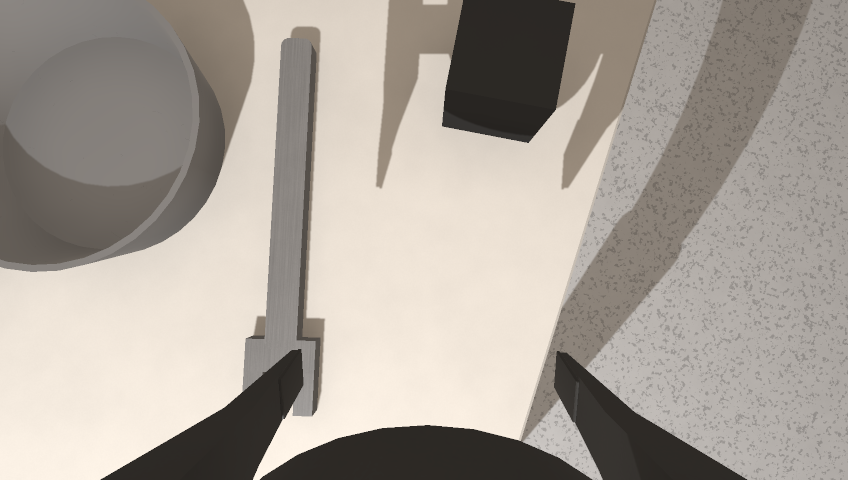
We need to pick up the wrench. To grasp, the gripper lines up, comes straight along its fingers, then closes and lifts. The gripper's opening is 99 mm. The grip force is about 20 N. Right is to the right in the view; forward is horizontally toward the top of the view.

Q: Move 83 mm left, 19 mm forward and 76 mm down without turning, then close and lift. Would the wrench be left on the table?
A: No.

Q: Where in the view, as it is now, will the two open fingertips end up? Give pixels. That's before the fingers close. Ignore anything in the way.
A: (201, 300) and (370, 301)

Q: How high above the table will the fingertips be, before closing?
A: 7 mm

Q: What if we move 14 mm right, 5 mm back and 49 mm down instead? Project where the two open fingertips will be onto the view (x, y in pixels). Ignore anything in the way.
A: (359, 353) and (553, 355)

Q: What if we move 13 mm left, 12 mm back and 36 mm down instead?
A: (299, 372) and (505, 374)

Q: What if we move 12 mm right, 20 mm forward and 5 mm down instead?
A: (336, 312) and (580, 314)

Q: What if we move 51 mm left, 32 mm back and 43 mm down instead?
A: (226, 409) and (425, 412)
